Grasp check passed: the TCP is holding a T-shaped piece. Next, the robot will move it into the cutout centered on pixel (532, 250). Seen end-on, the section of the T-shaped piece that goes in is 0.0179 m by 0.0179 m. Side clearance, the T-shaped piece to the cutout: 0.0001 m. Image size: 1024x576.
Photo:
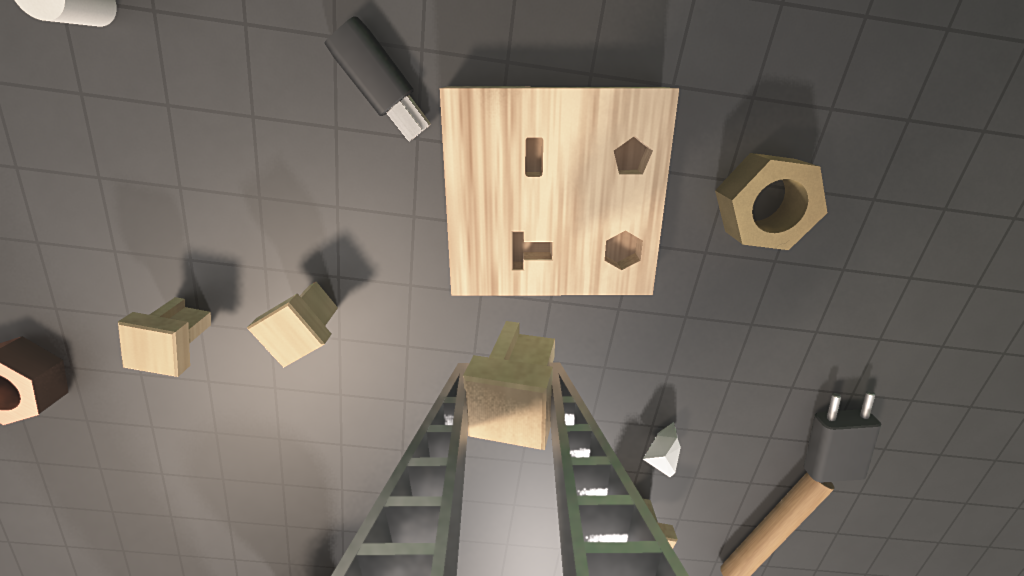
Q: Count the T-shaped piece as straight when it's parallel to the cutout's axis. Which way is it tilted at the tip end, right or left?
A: right

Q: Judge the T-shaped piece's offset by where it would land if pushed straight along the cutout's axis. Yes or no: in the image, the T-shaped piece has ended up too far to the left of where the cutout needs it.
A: Yes

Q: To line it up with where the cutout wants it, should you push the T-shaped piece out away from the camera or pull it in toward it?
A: Pull in

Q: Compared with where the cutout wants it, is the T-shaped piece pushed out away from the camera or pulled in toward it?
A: Pushed out

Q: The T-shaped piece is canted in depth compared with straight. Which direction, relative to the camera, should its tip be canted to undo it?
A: Away from the camera

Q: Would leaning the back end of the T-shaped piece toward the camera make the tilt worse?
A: No
